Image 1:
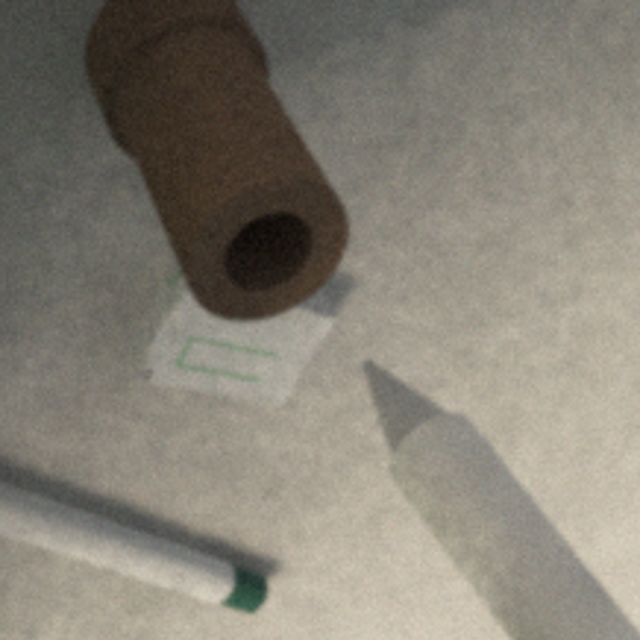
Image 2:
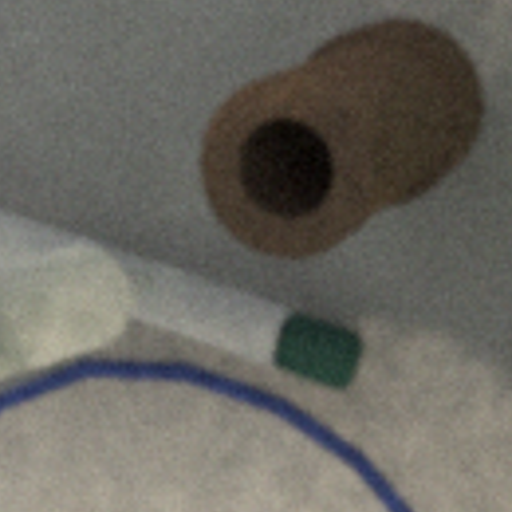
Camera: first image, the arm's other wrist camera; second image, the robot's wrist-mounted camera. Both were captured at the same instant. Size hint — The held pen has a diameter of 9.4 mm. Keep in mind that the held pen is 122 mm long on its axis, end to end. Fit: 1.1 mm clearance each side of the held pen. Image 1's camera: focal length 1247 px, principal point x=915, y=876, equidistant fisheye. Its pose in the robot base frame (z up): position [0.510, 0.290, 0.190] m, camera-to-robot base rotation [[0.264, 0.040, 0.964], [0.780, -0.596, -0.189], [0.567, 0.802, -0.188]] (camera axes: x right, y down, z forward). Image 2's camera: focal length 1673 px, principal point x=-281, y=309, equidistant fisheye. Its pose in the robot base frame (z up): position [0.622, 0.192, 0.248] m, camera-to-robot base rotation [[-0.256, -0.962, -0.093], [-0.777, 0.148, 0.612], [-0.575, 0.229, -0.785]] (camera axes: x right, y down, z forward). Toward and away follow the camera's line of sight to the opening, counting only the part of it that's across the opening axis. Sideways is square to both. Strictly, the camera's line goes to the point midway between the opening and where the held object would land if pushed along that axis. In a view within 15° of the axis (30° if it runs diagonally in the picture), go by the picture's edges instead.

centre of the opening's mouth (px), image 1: x=268, y=252
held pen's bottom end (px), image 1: x=366, y=363
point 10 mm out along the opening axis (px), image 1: x=292, y=297
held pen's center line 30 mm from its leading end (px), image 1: x=518, y=562
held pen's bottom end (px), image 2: x=150, y=279
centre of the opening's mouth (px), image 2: x=285, y=168
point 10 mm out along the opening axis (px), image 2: x=260, y=182
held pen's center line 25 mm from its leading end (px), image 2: x=25, y=313
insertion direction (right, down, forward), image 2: [0.58, -0.23, 0.79]
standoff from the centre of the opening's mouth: 32.8 mm
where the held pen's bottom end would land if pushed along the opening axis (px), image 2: x=249, y=219
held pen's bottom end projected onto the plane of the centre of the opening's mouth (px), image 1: x=274, y=200

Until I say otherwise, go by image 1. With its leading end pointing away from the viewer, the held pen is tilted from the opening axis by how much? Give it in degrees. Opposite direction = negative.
-5

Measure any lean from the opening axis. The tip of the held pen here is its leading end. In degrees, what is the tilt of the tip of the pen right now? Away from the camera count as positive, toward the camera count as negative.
-5°

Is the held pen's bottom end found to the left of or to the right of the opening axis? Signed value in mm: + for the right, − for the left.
3.5

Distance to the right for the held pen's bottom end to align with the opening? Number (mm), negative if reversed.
-3.5

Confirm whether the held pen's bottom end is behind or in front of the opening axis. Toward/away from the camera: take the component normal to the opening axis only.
in front

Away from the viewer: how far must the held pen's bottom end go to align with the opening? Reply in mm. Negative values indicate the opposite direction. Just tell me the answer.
6.7

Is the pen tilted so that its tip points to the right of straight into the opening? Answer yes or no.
no

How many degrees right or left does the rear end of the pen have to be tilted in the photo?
5° left.

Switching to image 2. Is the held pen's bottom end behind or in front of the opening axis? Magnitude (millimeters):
behind, 6.9 mm

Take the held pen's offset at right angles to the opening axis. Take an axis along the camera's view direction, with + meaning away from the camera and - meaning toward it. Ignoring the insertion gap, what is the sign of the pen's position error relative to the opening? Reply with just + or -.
+
